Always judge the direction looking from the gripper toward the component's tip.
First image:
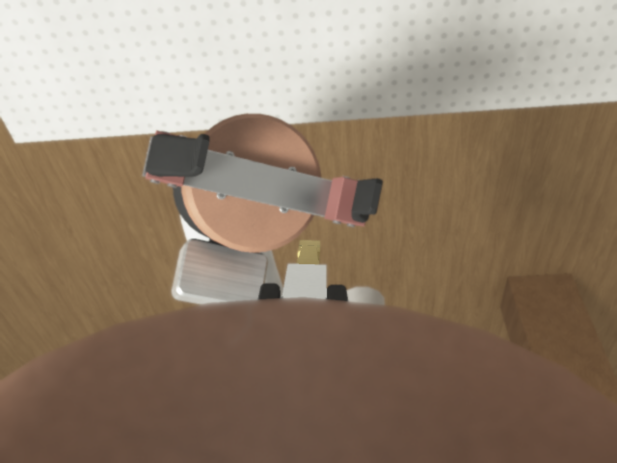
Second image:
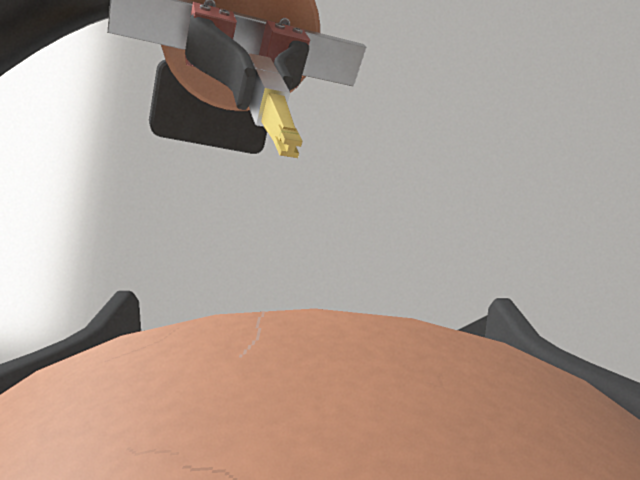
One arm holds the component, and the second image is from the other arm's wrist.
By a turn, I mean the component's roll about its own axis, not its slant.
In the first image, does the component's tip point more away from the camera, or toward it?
Away
